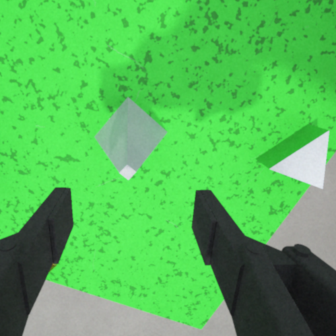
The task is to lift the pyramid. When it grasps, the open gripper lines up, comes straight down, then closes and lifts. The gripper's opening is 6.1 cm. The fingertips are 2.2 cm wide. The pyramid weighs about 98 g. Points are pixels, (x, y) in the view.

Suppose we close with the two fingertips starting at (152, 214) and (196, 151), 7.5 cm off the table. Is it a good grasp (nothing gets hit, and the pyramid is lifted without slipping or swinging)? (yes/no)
no
